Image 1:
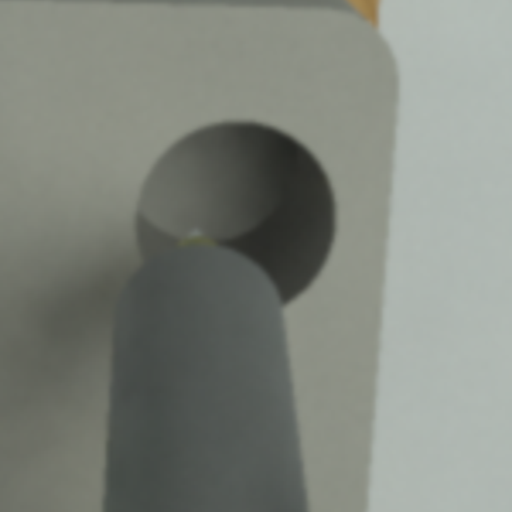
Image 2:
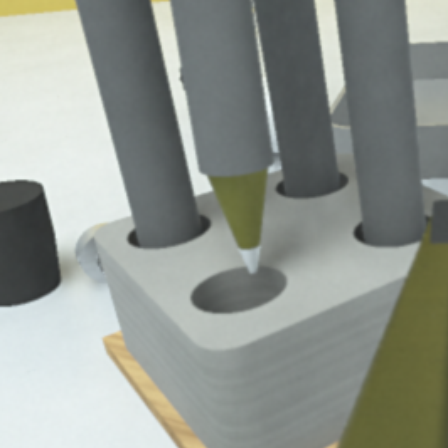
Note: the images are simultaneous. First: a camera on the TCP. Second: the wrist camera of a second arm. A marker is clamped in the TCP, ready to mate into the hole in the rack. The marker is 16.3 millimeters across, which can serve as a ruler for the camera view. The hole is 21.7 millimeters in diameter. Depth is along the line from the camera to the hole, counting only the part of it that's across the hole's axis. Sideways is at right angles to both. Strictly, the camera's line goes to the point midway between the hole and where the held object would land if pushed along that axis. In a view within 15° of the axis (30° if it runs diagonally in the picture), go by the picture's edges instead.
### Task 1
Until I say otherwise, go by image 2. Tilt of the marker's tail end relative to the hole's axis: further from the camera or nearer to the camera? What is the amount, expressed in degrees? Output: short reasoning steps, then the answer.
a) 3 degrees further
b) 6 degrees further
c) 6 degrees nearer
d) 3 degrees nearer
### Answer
If it were straight, the marker would be seen about 63° from end-on
It's seen about 69° from end-on
Its tail end leans 69 - 63 = 6° further from the camera, so its leading end points nearer to the camera
Answer: b
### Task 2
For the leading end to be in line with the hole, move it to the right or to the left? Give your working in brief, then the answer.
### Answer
Leading end at [253, 271], hole at [239, 288]
Gap along the axis ≈ 2.1 mm
Pushed straight in, it lands at [254, 279]
Its miss has a component of 16.8 px to the right
Scale that way ≈ 4.5 px/mm
Offset = 16.8 / 4.5 = 3.7 mm
Answer: left
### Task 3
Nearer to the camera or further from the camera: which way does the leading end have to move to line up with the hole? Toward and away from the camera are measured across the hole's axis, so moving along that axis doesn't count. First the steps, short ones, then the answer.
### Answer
Image 2: leading end at [253, 271], hole at [239, 288]
Image 1: leading end at [196, 238], hole at [236, 222]
Let g be the gap along the axis, d the offset away from image 2's camera, and s the offset to the right in image 2
s ≈ 3.7 mm
In image 2 it looks 3.2 mm out along the axis: 0.88 g + 0.47 d - 0.01 s = 3.2
In image 1 it looks -4.6 mm across the axis (right is positive): -0.71 d - 0.7 s = -4.6
Solving: g = 2.2 mm, d = 2.8 mm
Answer: nearer
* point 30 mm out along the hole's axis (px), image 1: [269, 299]
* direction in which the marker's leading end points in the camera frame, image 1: [-0.01, -0.46, 0.89]
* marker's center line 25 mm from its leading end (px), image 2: [237, 168]
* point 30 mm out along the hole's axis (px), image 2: [214, 167]
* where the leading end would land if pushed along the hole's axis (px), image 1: [194, 233]
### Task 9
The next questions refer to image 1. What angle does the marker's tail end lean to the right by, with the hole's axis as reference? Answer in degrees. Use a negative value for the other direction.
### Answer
-6
